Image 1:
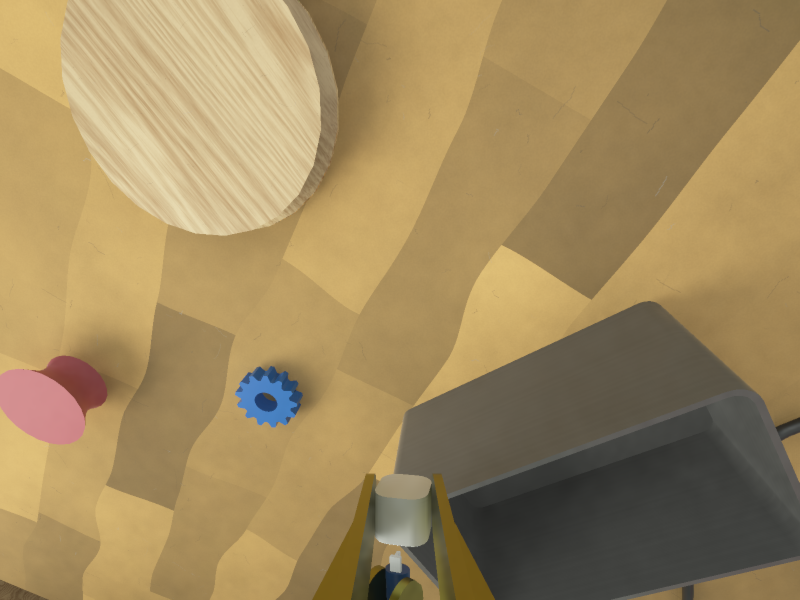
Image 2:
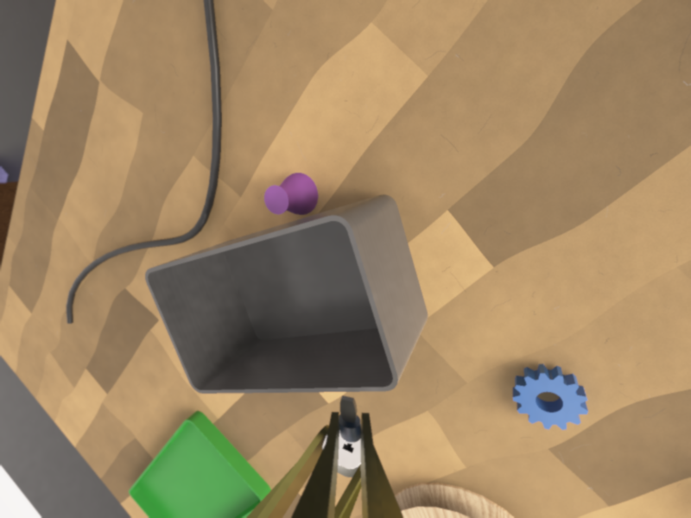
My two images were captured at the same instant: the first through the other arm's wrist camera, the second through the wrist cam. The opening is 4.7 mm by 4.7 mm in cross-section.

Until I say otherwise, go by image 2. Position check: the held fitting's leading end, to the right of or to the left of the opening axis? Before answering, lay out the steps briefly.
Tip at [351, 438], opening at [349, 445]
Gap along the axis ≈ 8.9 mm
Pushed straight in, it lands at [350, 444]
Its miss has a component of 1.5 px to the right
Scale that way ≈ 2.15 px/mm
Offset = 1.5 / 2.15 = 0.7 mm
Final answer: right
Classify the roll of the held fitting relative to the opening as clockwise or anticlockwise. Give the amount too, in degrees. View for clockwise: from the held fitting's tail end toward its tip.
anticlockwise, 9 degrees
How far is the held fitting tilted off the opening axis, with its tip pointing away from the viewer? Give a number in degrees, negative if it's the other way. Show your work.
If it were straight, the held fitting would be seen about 17° from end-on
It's seen about 19° from end-on
Its tail end leans 19 - 17 = 2° away from the viewer, so its tip points toward the viewer
Final answer: -2
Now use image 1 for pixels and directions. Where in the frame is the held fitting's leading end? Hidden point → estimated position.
[396, 554]
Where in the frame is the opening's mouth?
[398, 530]
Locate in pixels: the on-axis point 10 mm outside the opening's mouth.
[398, 558]
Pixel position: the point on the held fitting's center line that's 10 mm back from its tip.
[398, 581]
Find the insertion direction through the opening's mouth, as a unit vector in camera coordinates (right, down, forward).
[0.00, -1.00, 0.02]
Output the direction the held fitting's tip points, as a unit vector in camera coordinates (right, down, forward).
[-0.05, -1.00, 0.01]
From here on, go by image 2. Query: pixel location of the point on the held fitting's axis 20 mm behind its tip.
[349, 420]
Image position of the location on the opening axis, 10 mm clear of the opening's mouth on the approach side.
[349, 438]
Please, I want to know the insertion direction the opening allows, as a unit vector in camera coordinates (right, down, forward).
[0.00, 0.69, 0.72]
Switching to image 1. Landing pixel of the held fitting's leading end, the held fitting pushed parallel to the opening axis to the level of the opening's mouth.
[396, 529]
